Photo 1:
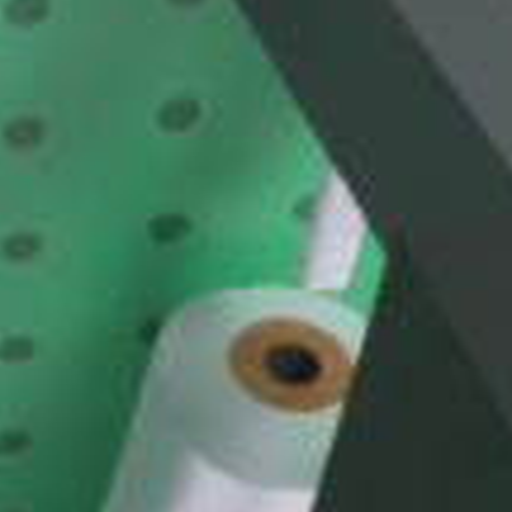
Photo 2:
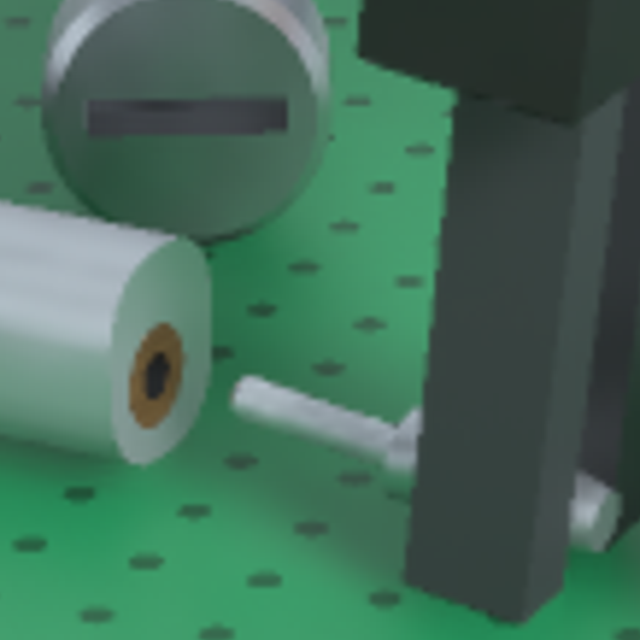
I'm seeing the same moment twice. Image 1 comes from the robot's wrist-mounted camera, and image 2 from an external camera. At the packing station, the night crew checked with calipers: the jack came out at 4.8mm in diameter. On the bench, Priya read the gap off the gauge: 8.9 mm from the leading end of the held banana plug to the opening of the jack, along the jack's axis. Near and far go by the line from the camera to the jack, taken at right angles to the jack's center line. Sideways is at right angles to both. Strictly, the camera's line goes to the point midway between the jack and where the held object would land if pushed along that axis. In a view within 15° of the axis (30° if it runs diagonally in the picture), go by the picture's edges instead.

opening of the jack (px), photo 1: (292, 364)
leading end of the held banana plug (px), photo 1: (321, 279)
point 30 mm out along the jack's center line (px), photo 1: (396, 55)
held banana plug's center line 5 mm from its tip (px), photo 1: (336, 224)
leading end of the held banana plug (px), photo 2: (238, 394)
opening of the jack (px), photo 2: (156, 375)
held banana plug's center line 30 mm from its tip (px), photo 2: (521, 493)
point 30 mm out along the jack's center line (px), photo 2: (437, 435)
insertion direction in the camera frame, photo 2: [-0.87, -0.22, 0.45]
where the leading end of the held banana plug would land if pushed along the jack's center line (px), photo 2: (156, 377)
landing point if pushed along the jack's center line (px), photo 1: (291, 363)
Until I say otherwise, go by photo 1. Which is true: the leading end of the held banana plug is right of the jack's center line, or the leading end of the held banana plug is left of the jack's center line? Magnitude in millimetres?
left, 0.1 mm
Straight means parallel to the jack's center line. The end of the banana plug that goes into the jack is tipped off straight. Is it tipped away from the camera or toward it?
toward
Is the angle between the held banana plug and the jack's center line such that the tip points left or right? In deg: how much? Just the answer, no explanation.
right, 3°
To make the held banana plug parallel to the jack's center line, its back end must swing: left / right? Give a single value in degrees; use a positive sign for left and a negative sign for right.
-3
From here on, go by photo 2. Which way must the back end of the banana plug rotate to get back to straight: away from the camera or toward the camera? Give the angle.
Toward the camera, 3°
